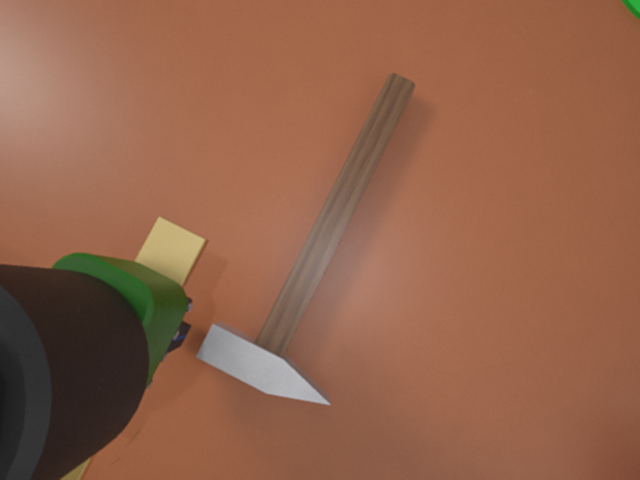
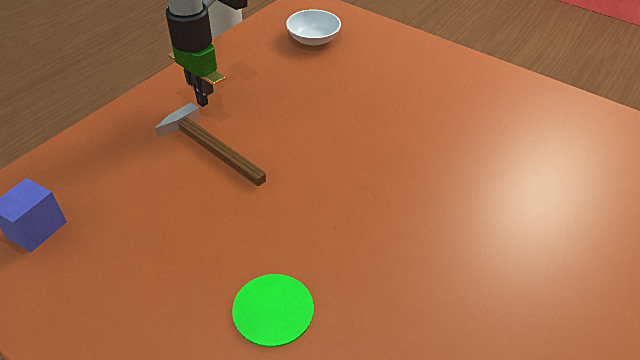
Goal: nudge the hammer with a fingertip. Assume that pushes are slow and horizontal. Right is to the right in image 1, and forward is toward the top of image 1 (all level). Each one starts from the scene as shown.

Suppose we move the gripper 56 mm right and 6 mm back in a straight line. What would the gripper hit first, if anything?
The hammer

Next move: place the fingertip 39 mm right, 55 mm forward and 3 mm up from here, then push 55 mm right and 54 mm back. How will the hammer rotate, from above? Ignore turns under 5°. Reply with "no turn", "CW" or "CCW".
CW

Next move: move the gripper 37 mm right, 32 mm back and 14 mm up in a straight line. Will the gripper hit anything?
Yes
